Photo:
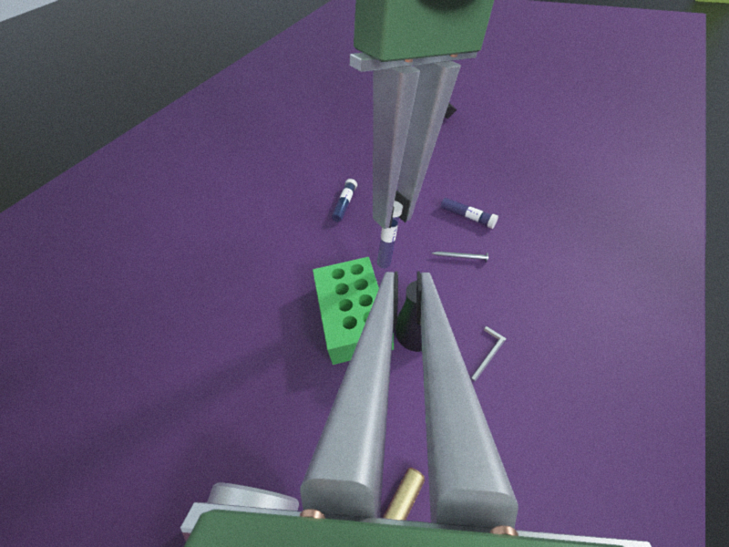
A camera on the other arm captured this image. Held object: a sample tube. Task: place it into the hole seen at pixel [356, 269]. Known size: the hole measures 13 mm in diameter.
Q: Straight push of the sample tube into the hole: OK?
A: Not yet. Tilt the sample tube's top 10° to the left and 7° toward the viewer, pivoting on its tip. Move the sample tube 25.1 mm to the left and 5.1 mm away from the viewer. Then push it straight in.
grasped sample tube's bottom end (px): [383, 264]
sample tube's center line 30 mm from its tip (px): [387, 238]
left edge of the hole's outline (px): [349, 270]
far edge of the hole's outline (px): [356, 264]
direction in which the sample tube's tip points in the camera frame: [-0.08, 0.71, 0.70]
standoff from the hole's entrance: 9.9 mm
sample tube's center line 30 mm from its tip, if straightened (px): [382, 241]
